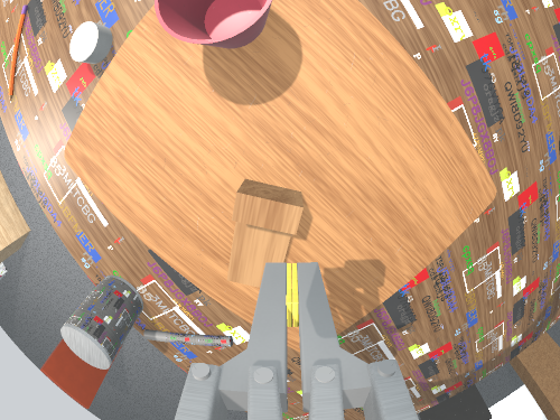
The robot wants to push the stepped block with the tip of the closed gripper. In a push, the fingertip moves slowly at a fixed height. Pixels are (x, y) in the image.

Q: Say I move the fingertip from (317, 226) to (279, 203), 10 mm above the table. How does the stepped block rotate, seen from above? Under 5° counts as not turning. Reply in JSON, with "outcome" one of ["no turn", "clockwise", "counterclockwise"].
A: {"outcome": "counterclockwise"}
